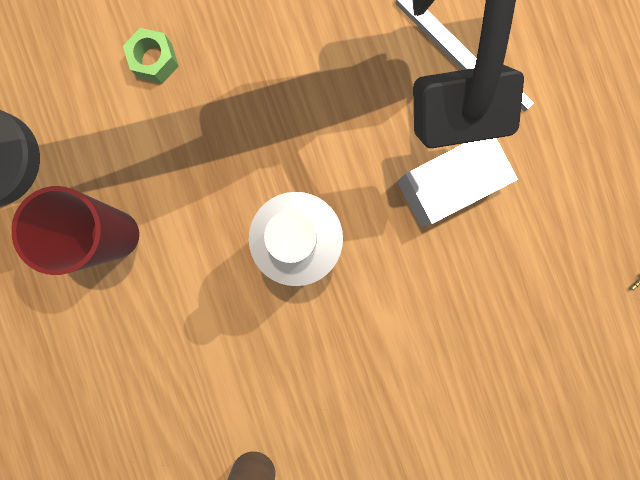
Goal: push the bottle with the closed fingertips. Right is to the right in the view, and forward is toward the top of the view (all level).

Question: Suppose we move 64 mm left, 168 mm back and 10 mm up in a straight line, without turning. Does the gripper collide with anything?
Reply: Yes.
